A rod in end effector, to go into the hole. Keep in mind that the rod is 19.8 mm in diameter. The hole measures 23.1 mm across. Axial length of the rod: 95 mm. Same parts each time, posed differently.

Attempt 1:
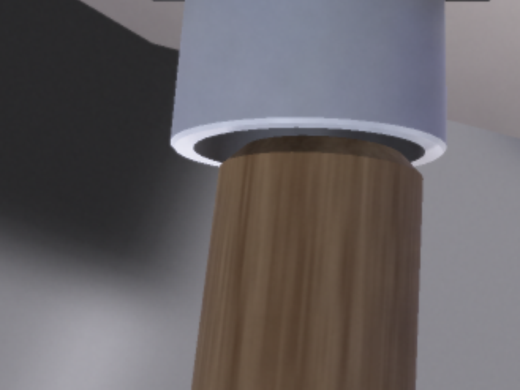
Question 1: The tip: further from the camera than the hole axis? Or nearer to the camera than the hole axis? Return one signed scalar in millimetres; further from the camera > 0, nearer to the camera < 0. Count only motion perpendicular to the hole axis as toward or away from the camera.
-1.7

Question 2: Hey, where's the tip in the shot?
(324, 154)

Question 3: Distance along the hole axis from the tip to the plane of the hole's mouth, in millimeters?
0.5 mm

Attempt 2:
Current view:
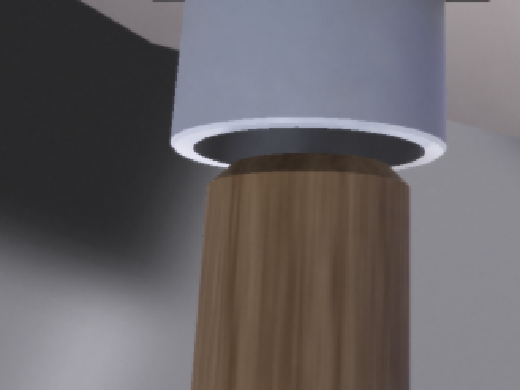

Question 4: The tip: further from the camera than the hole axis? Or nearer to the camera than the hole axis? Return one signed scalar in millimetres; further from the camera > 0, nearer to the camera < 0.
0.0

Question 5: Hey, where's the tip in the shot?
(311, 168)

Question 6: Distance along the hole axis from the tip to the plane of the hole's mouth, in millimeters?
1.6 mm

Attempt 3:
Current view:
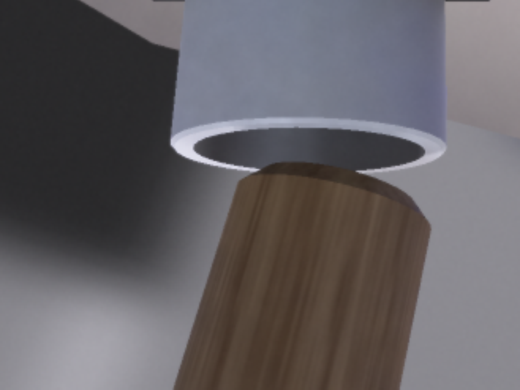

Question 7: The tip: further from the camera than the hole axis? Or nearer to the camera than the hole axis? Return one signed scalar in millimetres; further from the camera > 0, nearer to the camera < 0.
1.0

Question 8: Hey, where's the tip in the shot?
(339, 190)

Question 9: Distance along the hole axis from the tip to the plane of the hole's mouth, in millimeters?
3.6 mm

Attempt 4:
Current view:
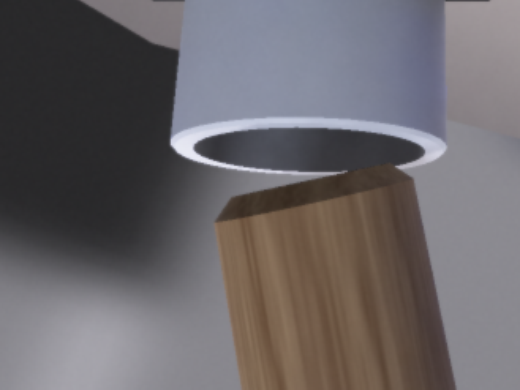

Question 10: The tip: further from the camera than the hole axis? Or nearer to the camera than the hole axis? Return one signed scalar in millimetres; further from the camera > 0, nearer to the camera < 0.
-0.3

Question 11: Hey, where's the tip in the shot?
(312, 179)

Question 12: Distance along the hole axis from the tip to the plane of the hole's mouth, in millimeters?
2.8 mm

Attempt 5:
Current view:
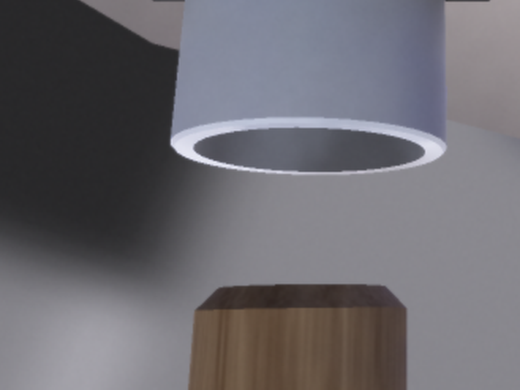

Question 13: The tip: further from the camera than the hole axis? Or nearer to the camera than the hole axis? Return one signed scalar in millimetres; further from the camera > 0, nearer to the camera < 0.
0.1

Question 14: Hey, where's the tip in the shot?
(303, 287)

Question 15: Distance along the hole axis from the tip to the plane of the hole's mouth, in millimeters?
13.0 mm

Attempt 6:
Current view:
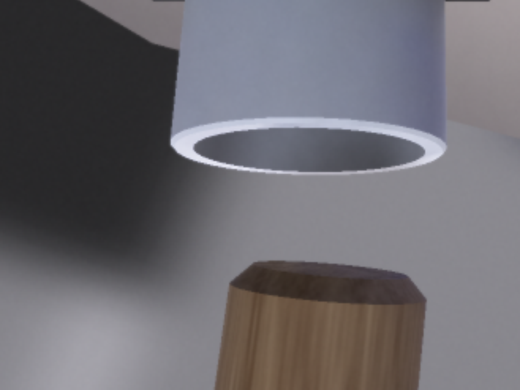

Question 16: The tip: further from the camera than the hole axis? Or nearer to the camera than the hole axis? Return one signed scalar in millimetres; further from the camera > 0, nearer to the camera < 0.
4.4

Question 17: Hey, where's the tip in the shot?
(331, 269)

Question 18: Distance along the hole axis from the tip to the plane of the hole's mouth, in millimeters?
11.1 mm

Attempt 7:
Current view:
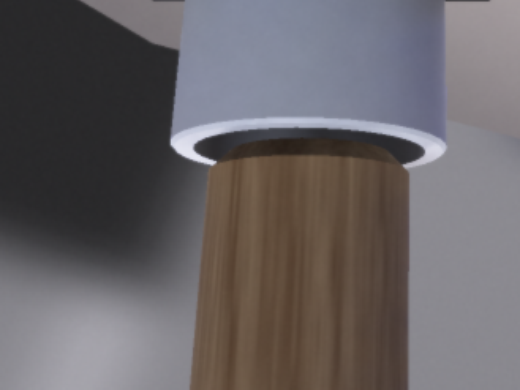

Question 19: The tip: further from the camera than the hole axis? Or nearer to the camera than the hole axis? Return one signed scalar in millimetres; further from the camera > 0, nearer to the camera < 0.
0.0

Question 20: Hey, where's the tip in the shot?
(311, 154)

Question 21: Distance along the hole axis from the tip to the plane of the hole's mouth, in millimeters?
0.2 mm

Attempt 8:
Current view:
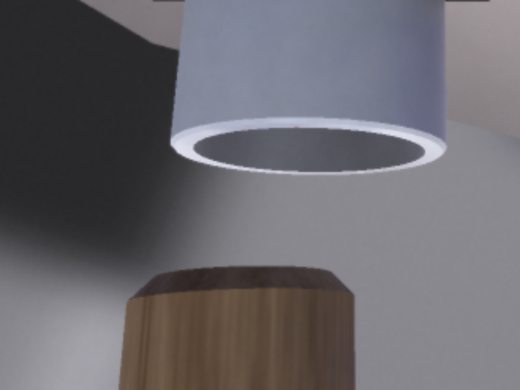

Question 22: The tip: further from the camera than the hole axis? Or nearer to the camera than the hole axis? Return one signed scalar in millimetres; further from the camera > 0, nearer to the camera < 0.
-4.1

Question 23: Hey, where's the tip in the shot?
(244, 276)

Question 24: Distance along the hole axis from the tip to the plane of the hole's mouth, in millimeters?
12.2 mm
